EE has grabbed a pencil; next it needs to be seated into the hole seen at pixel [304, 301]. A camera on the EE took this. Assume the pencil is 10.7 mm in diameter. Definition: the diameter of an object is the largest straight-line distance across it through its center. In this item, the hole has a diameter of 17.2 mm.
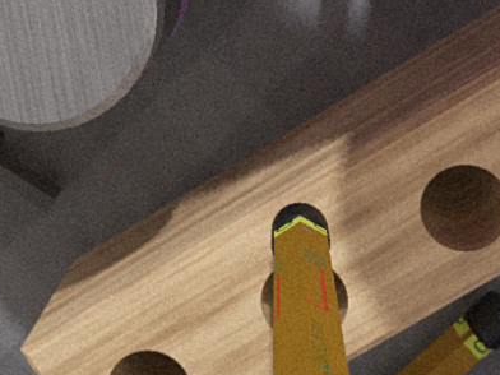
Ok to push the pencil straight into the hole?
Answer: No. Tilt the pencil's tail end 2° to the left and 4° away from the viewer, pivoting on its leading end. Move the pencil 17.2 mm away from the viewer. Then slide it straight in.
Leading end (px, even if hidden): (299, 229)
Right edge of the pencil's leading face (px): (322, 230)
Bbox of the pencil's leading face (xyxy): [276, 206, 322, 252]
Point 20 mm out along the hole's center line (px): (302, 353)
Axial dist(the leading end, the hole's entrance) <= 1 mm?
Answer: No
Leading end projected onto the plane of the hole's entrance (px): (300, 215)
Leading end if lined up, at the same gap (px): (303, 318)
